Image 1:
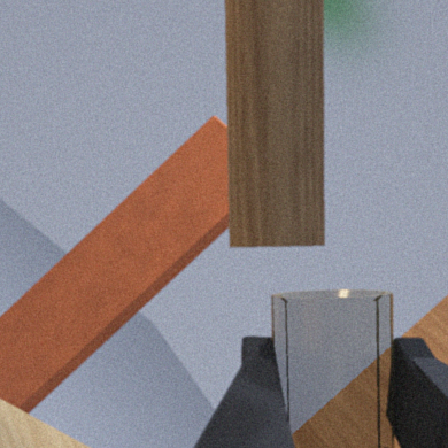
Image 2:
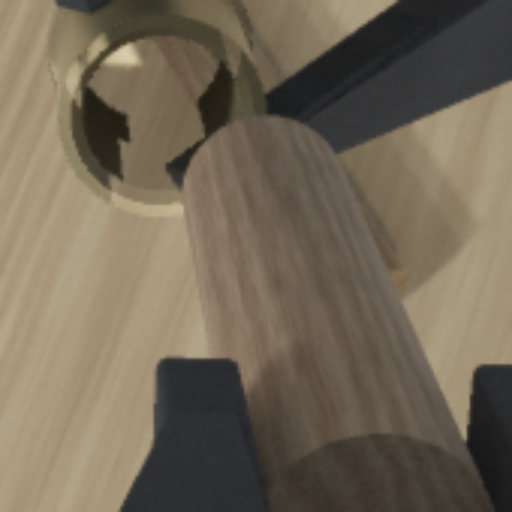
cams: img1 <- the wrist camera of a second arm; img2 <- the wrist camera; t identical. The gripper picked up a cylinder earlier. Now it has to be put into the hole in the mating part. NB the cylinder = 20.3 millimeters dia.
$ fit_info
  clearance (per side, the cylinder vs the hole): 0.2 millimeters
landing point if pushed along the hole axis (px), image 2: [255, 168]
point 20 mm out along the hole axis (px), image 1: [329, 202]
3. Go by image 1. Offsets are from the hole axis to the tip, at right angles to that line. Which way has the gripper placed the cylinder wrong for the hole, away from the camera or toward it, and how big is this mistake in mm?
Toward the camera, 7.8 mm.
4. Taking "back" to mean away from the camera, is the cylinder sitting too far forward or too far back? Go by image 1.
too far forward
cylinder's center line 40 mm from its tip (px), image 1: [274, 52]
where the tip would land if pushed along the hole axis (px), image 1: [278, 297]
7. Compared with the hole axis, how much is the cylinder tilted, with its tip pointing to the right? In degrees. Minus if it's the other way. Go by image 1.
-1
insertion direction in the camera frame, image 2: [-0.01, -0.36, 0.93]
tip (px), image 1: [276, 246]
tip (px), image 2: [263, 194]
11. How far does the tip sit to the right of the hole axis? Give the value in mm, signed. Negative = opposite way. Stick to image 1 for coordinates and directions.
-11.5
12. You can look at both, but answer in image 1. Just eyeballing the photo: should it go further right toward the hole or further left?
It should go further right.
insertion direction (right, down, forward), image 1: [0.03, 0.99, 0.10]
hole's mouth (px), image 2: [162, 117]
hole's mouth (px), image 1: [331, 293]
